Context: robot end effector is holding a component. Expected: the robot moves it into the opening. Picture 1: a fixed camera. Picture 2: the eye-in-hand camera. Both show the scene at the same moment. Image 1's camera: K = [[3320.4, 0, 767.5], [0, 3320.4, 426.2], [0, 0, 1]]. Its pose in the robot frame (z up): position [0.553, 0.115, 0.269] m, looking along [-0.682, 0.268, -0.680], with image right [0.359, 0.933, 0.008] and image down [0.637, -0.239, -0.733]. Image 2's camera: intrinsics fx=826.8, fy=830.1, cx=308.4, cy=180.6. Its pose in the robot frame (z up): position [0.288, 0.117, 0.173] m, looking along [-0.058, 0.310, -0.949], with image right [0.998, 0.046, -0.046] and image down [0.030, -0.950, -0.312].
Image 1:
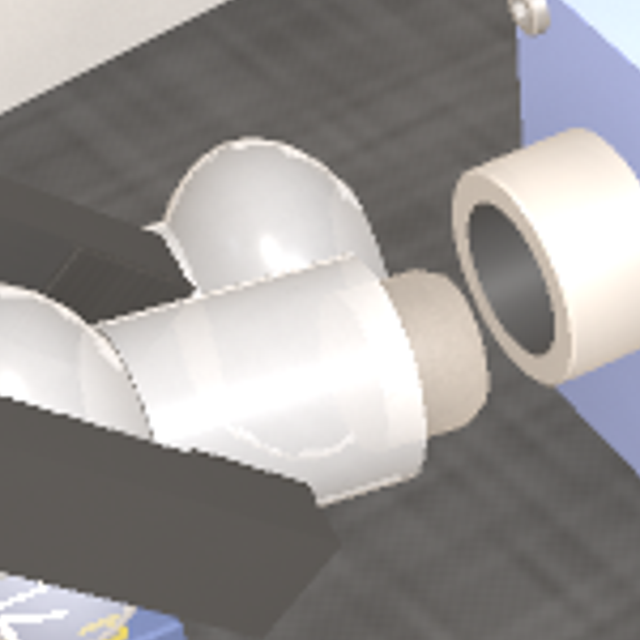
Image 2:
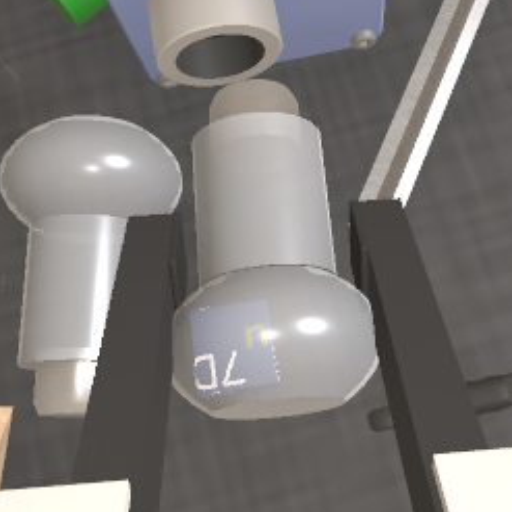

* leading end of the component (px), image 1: x=456, y=342
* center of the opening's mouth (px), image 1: x=510, y=279
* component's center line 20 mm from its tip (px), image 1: x=300, y=389
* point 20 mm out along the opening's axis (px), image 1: x=365, y=341
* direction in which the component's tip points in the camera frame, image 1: [0.87, -0.28, 0.42]
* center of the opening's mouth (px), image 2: x=220, y=57
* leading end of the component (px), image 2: x=252, y=98
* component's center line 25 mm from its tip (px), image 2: x=261, y=206
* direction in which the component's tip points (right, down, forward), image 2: [-0.10, -0.92, 0.38]
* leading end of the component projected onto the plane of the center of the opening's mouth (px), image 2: x=244, y=54
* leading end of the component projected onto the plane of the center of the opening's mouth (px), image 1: x=533, y=309

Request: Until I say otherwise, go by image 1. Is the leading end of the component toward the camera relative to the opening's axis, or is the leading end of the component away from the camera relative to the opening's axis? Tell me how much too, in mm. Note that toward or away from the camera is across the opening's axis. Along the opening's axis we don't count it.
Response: toward, 3.0 mm

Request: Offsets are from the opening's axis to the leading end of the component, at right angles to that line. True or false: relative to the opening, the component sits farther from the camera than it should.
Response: False

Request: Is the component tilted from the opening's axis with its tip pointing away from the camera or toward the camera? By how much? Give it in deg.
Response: toward, 0.8°
